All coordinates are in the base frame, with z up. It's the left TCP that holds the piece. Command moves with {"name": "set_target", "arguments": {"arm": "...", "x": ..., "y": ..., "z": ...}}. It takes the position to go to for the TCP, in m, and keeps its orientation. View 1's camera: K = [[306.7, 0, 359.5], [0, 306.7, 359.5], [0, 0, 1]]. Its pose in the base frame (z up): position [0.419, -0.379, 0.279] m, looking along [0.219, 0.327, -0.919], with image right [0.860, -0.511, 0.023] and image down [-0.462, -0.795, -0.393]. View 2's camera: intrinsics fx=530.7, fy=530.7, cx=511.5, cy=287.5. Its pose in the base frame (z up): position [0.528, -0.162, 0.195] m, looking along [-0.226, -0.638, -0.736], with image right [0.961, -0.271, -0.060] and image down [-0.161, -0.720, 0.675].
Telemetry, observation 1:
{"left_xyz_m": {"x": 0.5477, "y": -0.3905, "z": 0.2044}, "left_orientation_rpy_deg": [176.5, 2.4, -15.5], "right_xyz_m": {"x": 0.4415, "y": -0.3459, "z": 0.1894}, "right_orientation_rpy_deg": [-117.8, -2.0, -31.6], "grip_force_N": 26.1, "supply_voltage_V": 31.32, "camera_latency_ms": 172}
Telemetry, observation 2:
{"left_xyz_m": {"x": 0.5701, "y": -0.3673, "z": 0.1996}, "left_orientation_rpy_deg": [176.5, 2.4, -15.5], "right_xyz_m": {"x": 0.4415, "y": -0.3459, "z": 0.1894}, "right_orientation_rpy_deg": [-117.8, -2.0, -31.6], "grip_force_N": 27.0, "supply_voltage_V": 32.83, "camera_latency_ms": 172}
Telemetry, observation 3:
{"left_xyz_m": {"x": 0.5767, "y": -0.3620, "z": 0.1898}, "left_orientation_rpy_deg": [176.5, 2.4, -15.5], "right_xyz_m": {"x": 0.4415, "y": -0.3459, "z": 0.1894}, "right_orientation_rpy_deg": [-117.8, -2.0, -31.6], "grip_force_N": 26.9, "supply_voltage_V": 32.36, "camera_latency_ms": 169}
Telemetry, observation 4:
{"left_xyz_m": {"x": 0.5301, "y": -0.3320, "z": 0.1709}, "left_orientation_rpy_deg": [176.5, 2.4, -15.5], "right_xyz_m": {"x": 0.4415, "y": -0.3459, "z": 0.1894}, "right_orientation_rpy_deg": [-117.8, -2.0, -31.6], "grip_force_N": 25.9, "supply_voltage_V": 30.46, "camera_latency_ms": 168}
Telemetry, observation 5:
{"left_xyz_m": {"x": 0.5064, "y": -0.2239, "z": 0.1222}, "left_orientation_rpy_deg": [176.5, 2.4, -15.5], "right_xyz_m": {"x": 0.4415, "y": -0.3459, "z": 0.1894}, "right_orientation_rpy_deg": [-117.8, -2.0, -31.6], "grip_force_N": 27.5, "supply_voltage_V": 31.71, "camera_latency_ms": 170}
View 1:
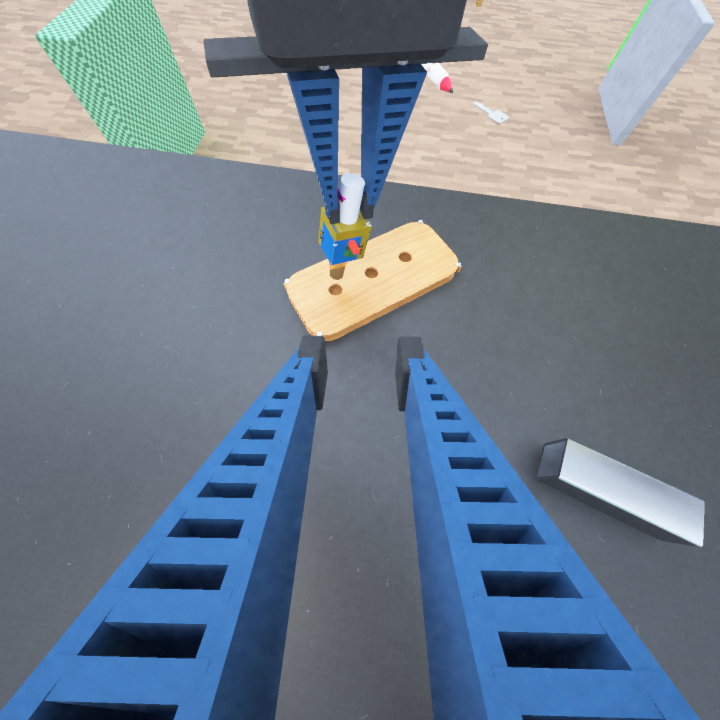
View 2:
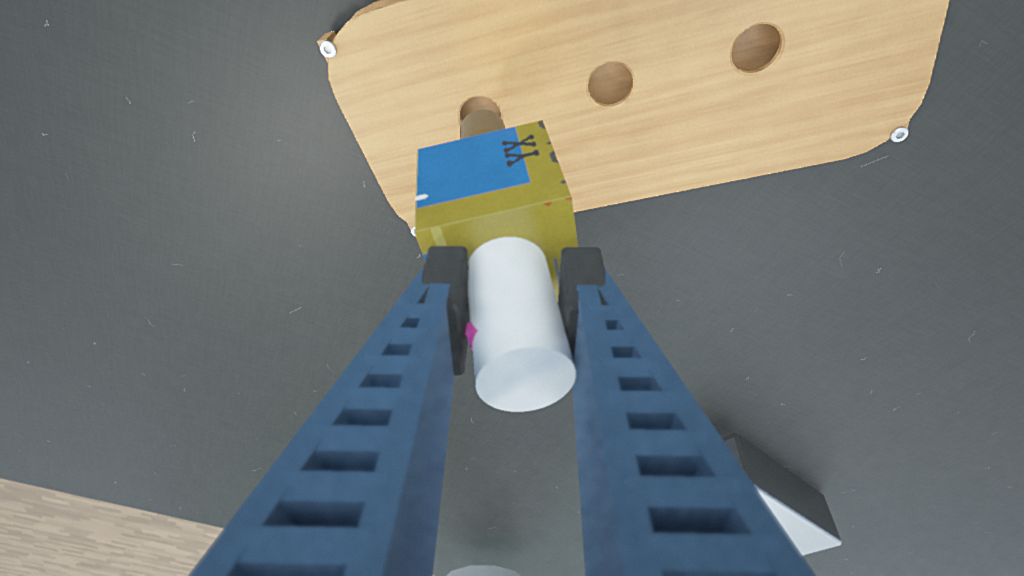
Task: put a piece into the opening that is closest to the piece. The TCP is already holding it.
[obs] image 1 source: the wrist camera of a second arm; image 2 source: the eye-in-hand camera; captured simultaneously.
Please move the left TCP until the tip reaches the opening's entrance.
{"name": "set_target", "arguments": {"arm": "left", "x": 0.5032, "y": -0.2268, "z": 0.1067}}
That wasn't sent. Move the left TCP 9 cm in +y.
{"name": "set_target", "arguments": {"arm": "left", "x": 0.5064, "y": -0.1339, "z": 0.1222}}
